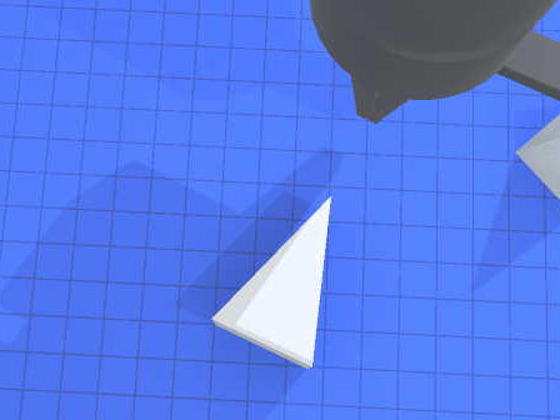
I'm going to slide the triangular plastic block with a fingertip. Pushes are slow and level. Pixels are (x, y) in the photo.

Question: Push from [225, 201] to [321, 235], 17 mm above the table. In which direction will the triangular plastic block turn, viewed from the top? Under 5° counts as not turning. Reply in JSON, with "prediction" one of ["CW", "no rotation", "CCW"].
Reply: {"prediction": "CW"}
